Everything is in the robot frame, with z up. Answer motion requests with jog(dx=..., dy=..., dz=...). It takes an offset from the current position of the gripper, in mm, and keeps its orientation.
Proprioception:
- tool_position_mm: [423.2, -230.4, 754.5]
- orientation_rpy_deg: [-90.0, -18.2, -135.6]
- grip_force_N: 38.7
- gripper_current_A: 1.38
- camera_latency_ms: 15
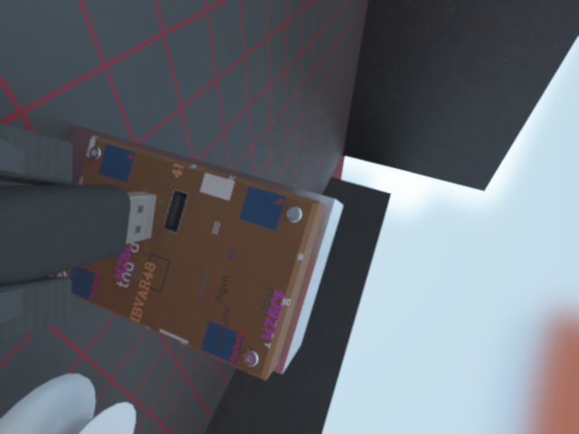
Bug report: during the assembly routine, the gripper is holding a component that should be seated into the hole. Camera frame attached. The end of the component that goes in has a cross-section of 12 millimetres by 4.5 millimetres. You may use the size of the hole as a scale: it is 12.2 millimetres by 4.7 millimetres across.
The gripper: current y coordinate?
-230.4 mm
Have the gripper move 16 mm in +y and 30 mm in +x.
jog(dx=30.0, dy=16.0, dz=0.0)
